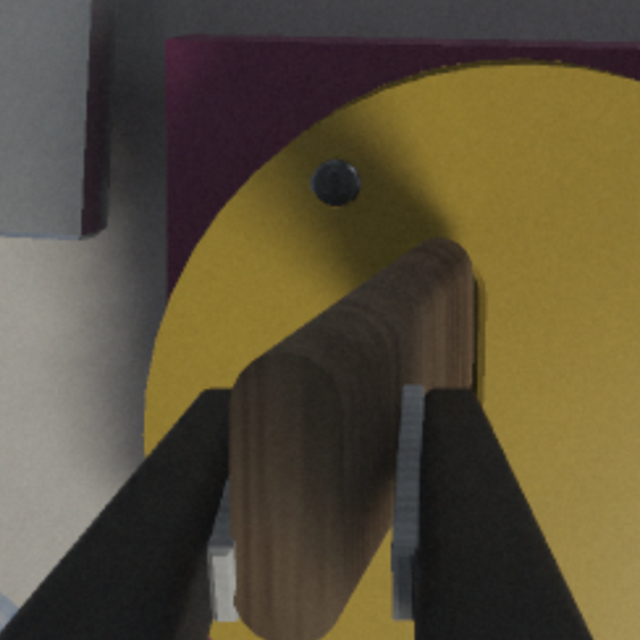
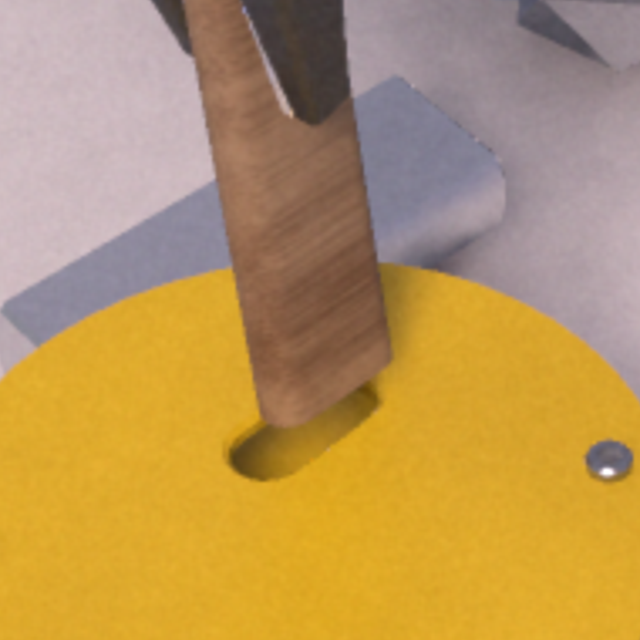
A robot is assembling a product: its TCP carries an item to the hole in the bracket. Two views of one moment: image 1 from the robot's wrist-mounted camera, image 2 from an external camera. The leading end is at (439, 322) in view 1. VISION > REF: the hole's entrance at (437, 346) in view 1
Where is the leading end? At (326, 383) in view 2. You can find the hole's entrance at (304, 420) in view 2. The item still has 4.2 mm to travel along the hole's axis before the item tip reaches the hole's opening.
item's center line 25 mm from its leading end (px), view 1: (402, 365)
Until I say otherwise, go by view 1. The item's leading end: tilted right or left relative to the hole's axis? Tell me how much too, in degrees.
9 degrees right
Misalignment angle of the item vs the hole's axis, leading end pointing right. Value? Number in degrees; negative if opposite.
9
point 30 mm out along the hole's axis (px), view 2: (286, 255)
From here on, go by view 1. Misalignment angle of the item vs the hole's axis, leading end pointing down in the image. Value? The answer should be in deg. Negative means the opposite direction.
3
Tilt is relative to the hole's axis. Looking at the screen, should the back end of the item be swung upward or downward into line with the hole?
downward
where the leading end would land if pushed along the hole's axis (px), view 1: (439, 314)
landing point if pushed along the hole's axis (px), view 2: (328, 405)
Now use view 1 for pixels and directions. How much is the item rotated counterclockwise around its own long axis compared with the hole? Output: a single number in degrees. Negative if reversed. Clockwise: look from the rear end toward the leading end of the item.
1
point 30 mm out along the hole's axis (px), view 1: (434, 419)
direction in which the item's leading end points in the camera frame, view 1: [0.16, -0.06, 0.99]
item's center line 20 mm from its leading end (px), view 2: (305, 260)
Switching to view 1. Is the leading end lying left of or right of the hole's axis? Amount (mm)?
0.3 mm right
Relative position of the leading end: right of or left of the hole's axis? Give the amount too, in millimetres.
0.3 mm right
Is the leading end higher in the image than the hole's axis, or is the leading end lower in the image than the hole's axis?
higher
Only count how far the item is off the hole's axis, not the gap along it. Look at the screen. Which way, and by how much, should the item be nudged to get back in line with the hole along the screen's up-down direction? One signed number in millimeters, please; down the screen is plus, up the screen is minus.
+4.3 mm
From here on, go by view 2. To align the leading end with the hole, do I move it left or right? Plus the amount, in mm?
3.5 mm left
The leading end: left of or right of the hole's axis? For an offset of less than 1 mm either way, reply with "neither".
right
